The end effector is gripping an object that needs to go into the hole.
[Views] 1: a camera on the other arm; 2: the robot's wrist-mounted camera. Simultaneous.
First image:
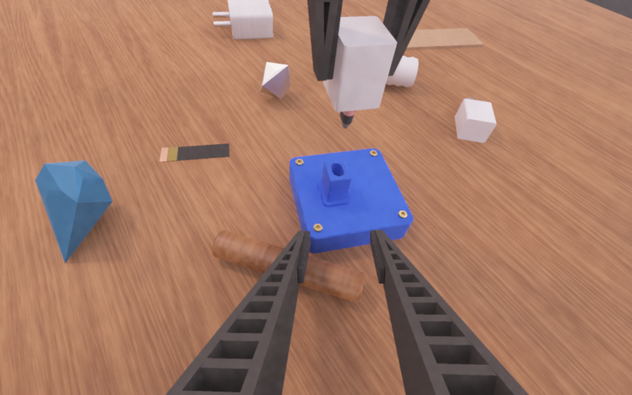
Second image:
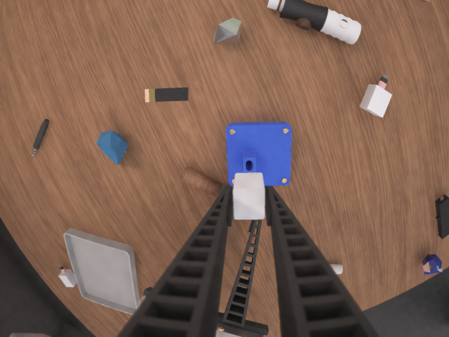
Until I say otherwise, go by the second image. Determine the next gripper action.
It's lined up and straight, so push it straight in.
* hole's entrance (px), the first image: (337, 169)
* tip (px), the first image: (344, 126)
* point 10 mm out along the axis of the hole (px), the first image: (340, 154)
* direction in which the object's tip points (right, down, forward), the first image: [-0.06, 0.60, 0.80]
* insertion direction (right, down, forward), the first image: [-0.06, 0.60, 0.80]
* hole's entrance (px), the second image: (249, 165)
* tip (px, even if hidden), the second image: (248, 178)
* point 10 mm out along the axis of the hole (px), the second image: (249, 170)
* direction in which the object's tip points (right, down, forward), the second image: [0.08, -0.33, 0.94]
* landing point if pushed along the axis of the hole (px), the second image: (248, 165)
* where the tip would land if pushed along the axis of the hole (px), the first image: (336, 169)

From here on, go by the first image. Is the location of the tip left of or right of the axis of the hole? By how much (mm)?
0.4 mm left

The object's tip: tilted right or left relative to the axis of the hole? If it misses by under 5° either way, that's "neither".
neither
